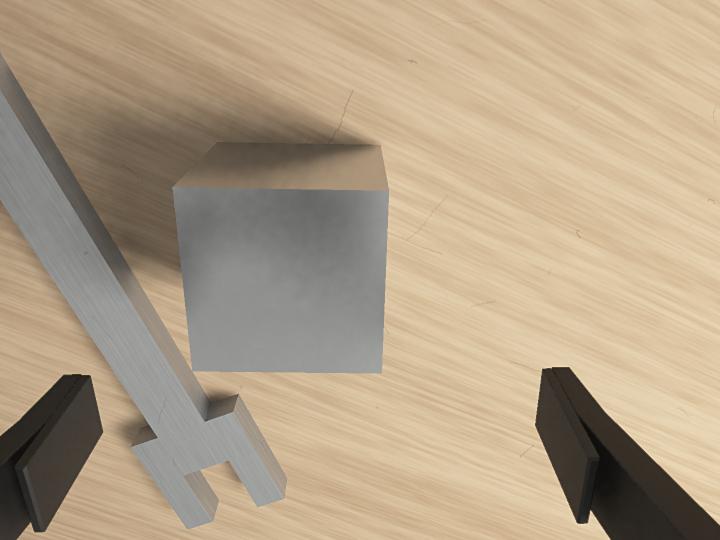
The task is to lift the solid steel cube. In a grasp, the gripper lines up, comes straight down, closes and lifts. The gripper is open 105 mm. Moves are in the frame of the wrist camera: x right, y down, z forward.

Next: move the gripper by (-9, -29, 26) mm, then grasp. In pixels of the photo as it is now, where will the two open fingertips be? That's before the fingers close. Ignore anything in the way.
(104, 278) and (477, 273)

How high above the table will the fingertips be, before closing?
43 mm

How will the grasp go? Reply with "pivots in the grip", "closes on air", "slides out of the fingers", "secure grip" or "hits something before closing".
secure grip

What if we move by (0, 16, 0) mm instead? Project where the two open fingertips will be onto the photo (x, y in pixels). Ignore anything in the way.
(98, 468) and (537, 462)

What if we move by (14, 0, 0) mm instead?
(157, 403) and (597, 396)

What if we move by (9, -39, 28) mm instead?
(173, 244) and (542, 239)

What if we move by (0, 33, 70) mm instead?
(184, 454) and (481, 450)

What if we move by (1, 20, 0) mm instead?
(103, 487) and (543, 480)

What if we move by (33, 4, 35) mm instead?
(259, 391) and (613, 386)
